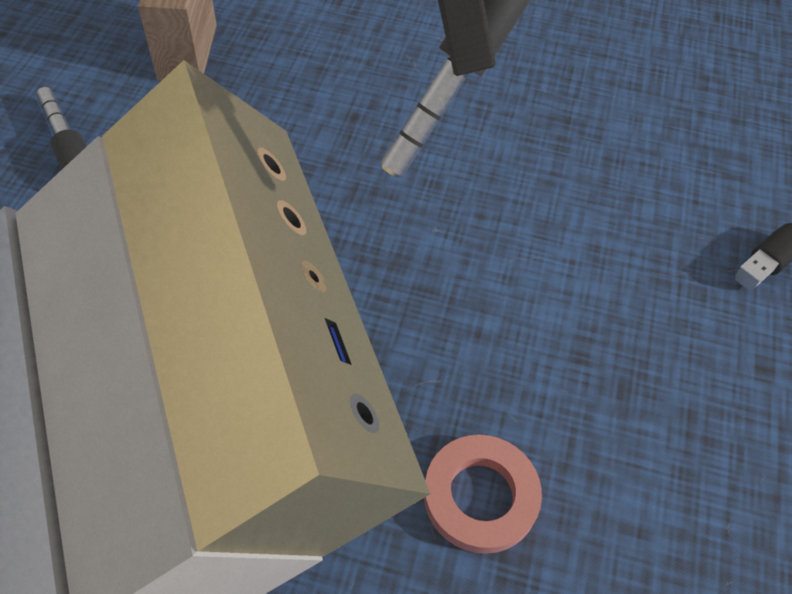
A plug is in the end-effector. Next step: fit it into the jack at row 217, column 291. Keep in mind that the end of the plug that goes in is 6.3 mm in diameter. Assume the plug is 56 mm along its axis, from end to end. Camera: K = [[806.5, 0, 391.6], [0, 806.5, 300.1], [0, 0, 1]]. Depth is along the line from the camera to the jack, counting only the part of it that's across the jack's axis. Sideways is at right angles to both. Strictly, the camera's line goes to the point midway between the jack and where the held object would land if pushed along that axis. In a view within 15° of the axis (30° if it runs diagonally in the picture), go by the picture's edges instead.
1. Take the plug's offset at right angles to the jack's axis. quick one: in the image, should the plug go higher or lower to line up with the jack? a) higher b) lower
a

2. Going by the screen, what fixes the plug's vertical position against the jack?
Bring it higher

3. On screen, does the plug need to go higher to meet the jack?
Yes

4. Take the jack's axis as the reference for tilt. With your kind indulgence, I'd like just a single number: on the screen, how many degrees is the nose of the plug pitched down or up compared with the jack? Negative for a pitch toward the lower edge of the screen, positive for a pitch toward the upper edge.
-20°

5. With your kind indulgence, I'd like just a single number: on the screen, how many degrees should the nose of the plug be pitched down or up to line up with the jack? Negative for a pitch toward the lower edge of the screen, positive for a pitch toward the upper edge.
+20°

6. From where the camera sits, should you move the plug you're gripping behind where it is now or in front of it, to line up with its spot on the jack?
Behind

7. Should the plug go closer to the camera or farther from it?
Farther
